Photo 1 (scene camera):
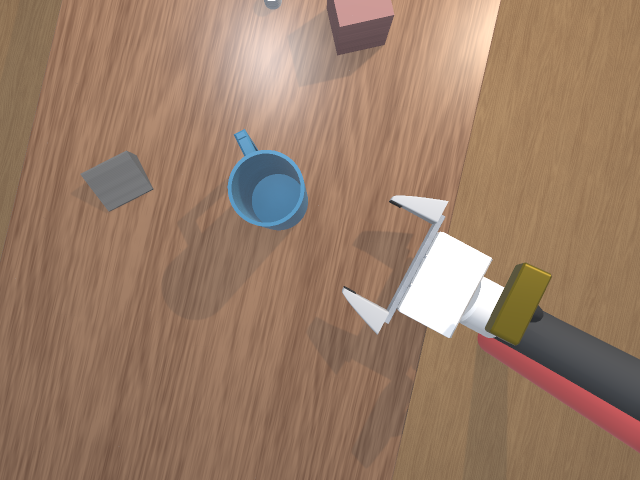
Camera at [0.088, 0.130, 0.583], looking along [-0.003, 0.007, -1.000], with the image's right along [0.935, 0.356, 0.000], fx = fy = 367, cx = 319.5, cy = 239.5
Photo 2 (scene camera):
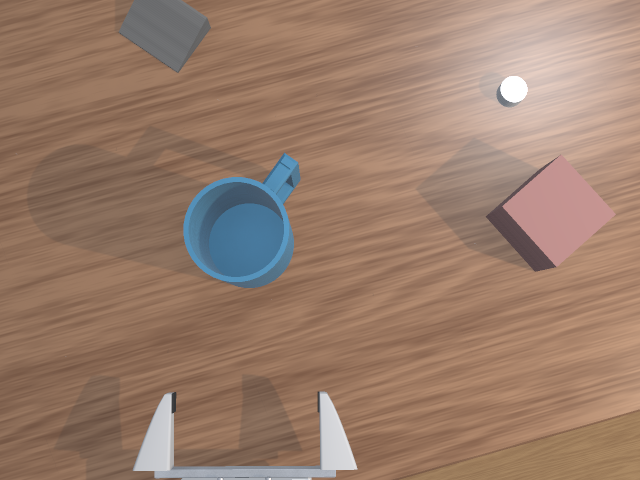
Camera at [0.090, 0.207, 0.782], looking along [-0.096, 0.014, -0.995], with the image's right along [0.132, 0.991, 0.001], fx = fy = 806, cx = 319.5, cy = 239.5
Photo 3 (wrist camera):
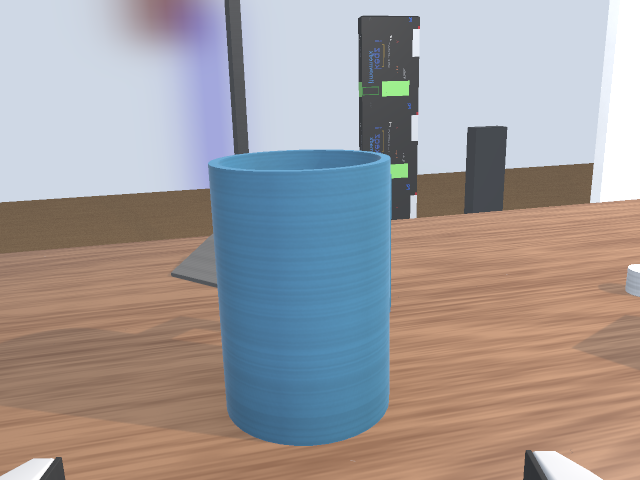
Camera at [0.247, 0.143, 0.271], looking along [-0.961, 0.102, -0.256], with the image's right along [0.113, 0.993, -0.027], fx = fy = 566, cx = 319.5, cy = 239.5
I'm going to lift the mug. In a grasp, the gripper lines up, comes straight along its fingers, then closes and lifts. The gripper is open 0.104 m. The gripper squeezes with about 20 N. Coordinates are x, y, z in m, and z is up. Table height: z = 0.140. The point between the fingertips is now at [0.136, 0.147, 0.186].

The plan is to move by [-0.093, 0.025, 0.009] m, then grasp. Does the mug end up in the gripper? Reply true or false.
false

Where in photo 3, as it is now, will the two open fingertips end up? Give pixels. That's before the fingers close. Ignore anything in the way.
[206, 295] and [476, 290]

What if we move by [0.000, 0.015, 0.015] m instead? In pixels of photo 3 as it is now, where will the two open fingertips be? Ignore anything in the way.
[125, 413] and [592, 406]

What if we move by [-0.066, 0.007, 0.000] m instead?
[148, 349] and [453, 343]

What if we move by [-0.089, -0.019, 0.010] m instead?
[84, 303] and [364, 297]

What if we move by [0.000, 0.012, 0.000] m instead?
[118, 473] and [572, 467]

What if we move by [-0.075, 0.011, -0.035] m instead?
[173, 424] and [452, 419]

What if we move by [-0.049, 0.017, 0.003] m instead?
[170, 362] and [503, 356]
